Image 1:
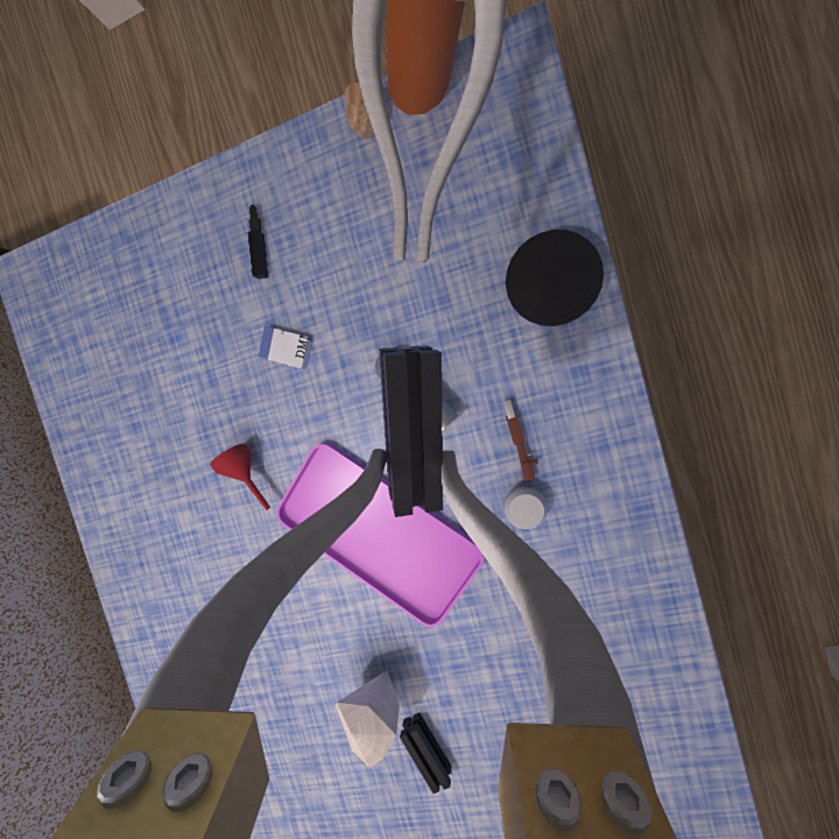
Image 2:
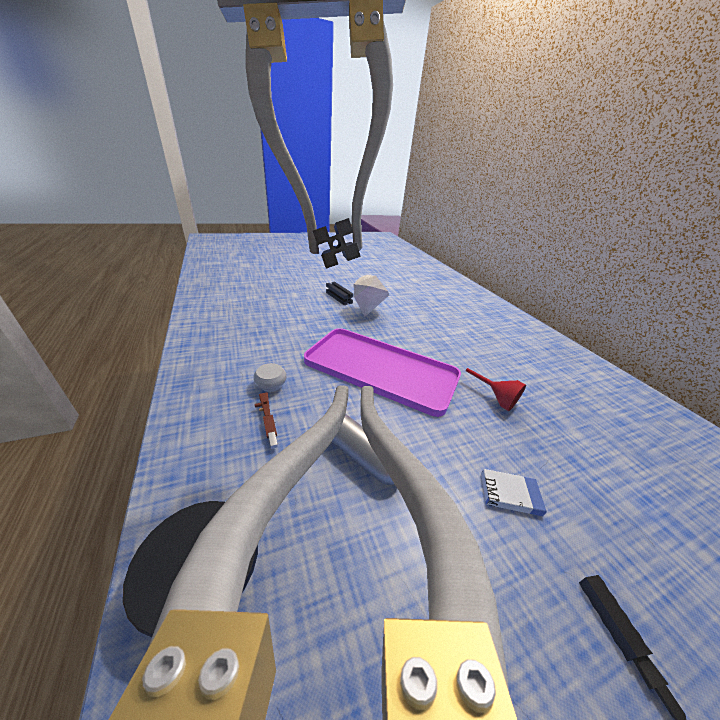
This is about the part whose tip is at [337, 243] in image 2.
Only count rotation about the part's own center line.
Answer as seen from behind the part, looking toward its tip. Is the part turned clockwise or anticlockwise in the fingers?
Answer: clockwise
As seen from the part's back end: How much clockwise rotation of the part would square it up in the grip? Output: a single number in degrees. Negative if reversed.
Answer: -14
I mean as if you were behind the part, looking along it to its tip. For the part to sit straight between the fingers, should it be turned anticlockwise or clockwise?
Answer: anticlockwise
